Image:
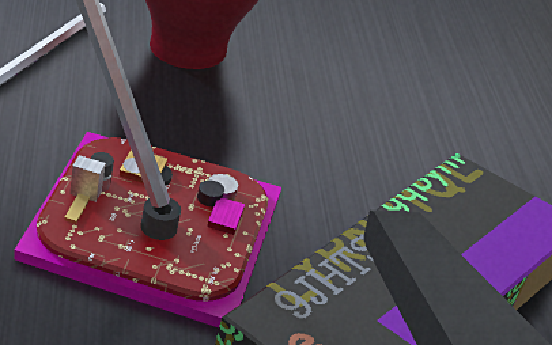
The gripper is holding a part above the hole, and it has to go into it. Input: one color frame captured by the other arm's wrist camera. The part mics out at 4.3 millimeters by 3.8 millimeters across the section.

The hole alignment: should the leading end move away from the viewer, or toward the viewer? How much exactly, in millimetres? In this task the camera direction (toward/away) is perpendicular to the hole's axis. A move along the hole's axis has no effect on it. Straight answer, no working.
away, 3.2 mm
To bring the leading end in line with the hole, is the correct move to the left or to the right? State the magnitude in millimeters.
right, 0.4 mm
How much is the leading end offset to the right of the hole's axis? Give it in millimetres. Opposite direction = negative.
-0.4
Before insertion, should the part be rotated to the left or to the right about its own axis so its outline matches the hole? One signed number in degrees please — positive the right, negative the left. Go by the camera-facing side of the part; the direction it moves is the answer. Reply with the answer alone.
-5.4
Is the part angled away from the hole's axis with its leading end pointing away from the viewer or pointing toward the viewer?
toward
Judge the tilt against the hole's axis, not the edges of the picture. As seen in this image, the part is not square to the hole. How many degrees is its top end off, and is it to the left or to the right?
25.2 degrees, to the left
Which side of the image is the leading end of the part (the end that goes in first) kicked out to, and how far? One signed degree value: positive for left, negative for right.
-25.2°
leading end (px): (161,203)
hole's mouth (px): (162,207)
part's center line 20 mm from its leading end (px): (134,129)
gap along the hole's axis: 4.1 mm
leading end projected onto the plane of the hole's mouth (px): (158,216)
